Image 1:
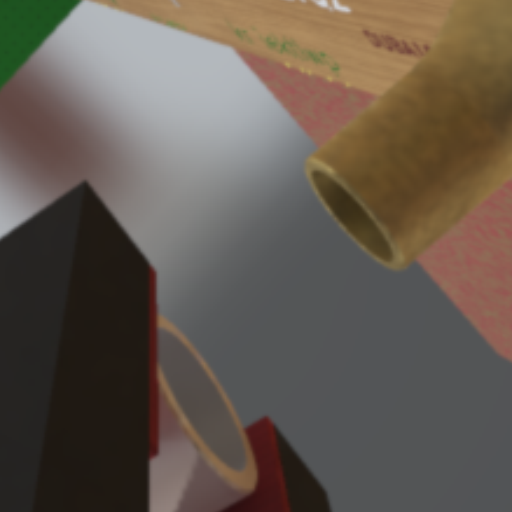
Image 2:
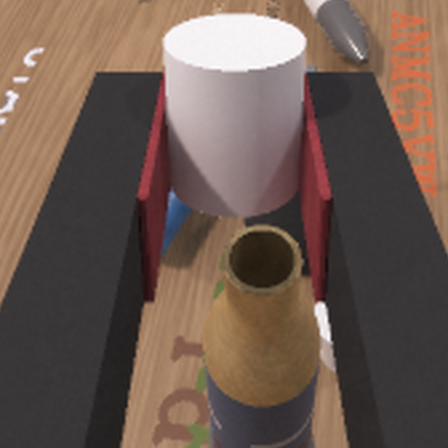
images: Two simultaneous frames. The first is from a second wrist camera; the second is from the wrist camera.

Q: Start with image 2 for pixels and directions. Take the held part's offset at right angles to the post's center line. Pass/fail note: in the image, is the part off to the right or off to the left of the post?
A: Off to the left
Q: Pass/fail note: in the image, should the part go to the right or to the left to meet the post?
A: To the right
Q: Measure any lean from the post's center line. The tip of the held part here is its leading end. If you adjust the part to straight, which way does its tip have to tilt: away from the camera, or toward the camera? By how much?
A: Away from the camera, 18 degrees
